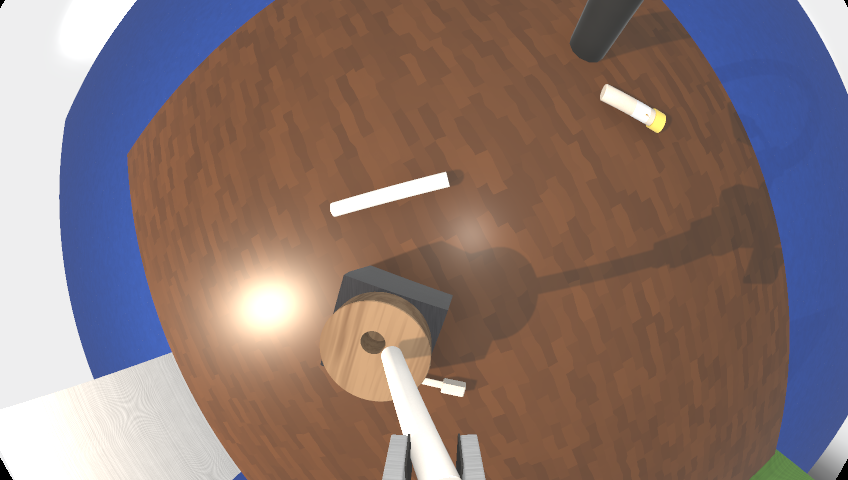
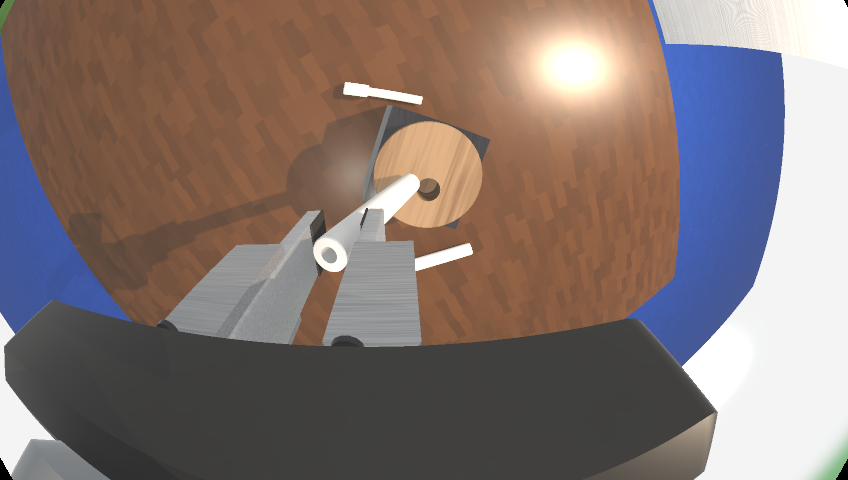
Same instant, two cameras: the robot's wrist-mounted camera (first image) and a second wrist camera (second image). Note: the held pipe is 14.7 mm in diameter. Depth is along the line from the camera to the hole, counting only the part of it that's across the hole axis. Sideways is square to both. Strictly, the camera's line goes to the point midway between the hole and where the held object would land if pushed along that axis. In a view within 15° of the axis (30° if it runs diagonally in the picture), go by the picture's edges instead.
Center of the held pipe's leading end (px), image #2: (409, 183)
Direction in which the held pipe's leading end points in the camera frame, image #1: [-0.24, -0.04, 0.97]
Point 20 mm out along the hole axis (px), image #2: (430, 197)
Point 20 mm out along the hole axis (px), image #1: (366, 354)
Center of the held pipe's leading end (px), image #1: (391, 355)
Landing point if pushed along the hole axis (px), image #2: (409, 181)
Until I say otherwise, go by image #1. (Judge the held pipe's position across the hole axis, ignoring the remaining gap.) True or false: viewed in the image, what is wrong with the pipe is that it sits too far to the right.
True
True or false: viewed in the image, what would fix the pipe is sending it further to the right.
False
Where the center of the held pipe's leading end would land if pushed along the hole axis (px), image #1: (392, 351)
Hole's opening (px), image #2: (428, 189)
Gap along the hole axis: 6.1 mm
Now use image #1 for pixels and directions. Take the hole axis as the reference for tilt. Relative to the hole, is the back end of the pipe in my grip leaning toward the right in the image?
Yes
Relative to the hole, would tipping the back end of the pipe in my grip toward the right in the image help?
No
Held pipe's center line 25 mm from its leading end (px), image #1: (397, 372)
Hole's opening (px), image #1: (372, 342)
